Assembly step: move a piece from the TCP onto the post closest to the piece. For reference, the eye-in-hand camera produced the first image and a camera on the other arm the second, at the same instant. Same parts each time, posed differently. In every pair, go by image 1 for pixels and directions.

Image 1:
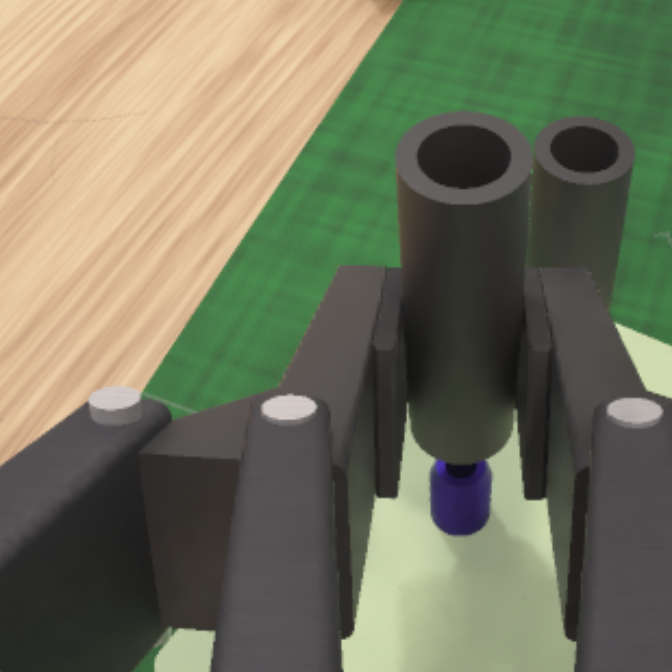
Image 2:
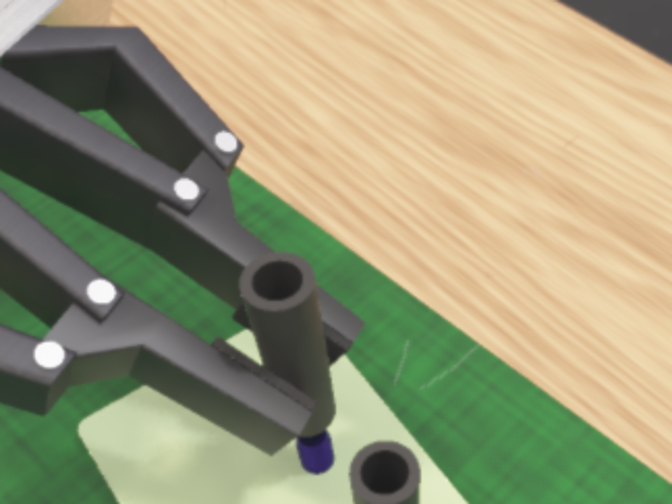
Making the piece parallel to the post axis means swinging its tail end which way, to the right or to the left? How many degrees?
right, 0.2°

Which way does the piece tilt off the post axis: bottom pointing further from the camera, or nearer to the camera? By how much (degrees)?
further, 0.1°

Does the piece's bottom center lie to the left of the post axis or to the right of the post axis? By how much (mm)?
0 mm

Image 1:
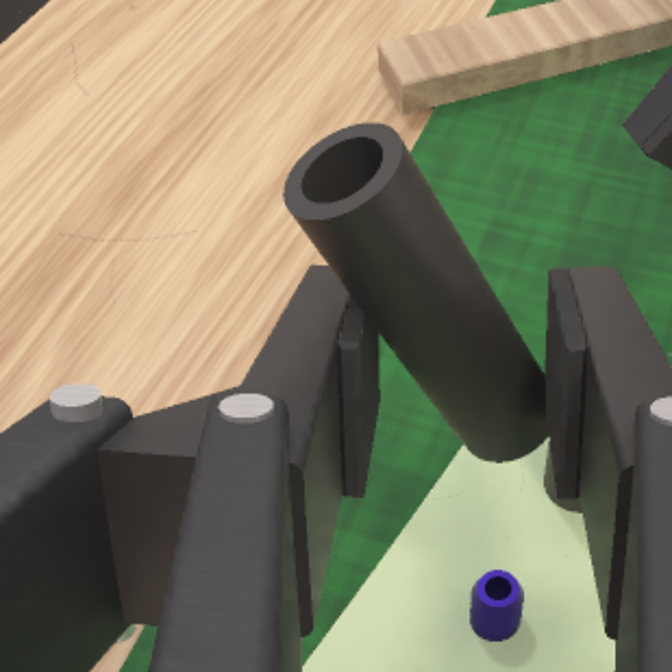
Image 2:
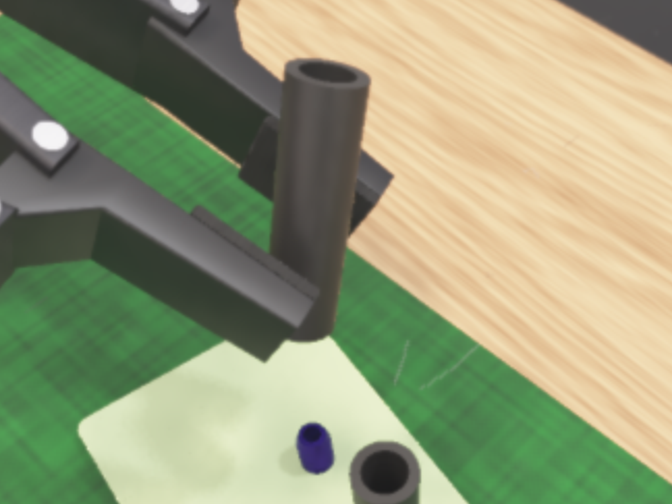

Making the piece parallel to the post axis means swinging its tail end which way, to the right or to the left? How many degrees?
right, 23.2°

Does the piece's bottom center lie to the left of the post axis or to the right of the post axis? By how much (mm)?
0 mm

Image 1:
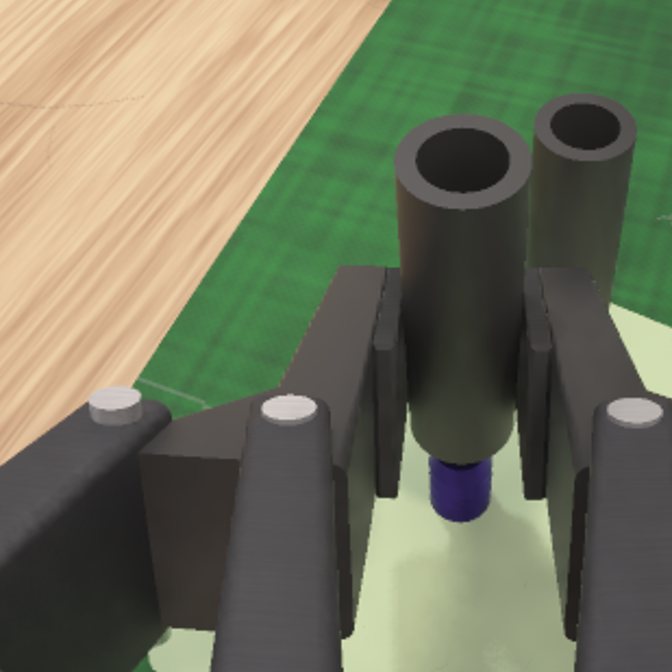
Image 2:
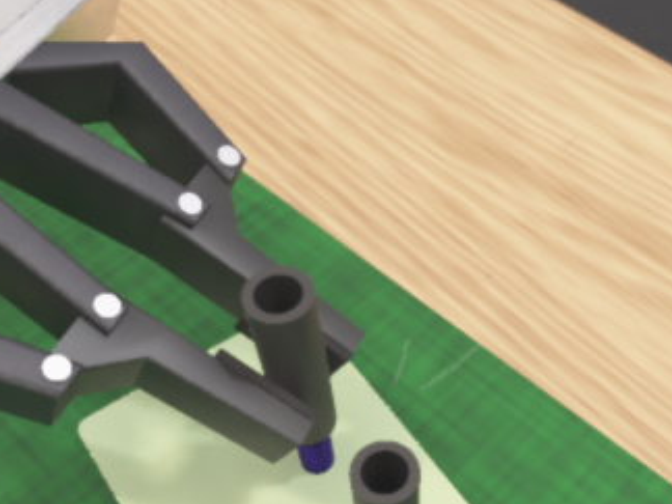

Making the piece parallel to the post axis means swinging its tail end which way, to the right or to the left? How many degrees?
right, 0.2°

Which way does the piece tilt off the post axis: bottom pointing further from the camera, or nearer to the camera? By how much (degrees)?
further, 0.5°

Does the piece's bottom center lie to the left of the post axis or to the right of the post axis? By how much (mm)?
0 mm

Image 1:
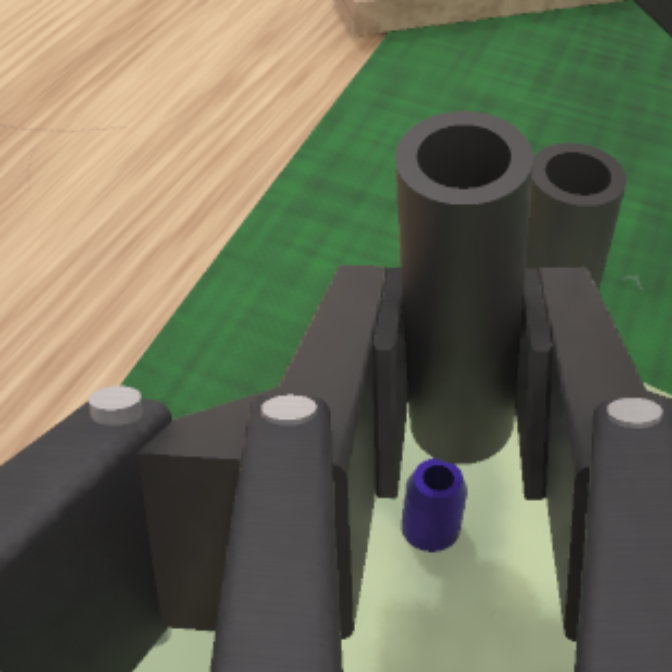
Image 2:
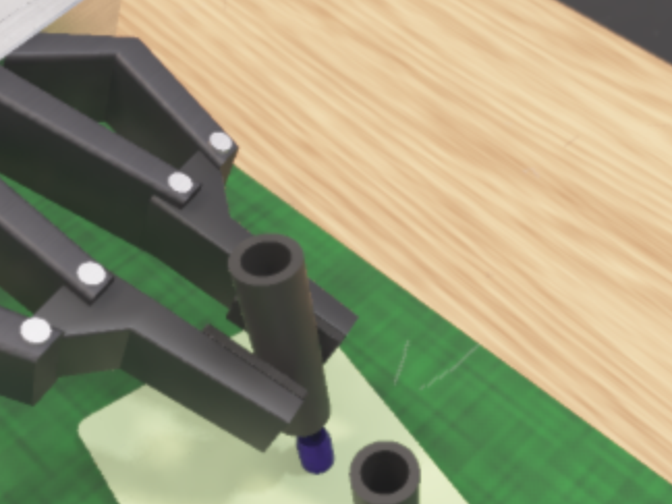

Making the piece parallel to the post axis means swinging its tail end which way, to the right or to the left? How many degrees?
right, 4.8°

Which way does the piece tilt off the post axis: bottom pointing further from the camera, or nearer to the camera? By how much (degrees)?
further, 4.6°

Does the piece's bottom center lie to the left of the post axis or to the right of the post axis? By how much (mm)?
right, 2 mm

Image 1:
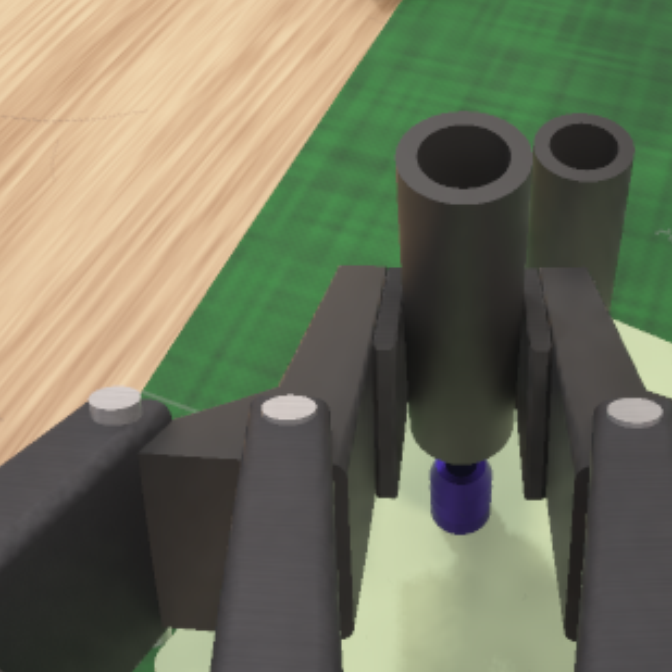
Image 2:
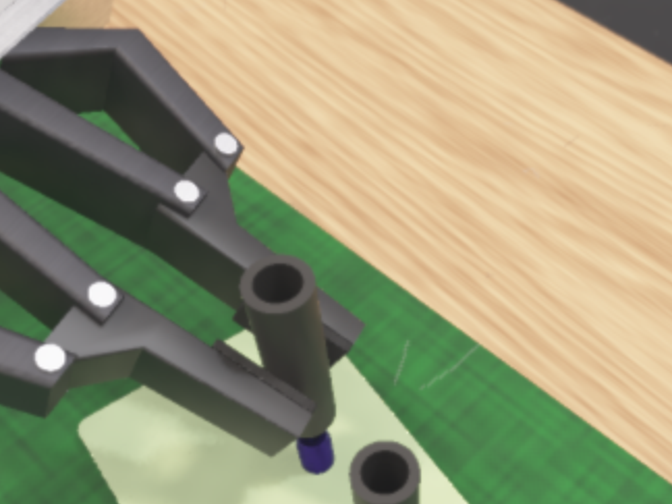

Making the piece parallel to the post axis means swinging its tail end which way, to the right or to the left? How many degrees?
0.0°

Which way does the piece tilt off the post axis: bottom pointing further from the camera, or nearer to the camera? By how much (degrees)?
0.0°

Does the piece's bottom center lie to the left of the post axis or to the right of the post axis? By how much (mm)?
0 mm
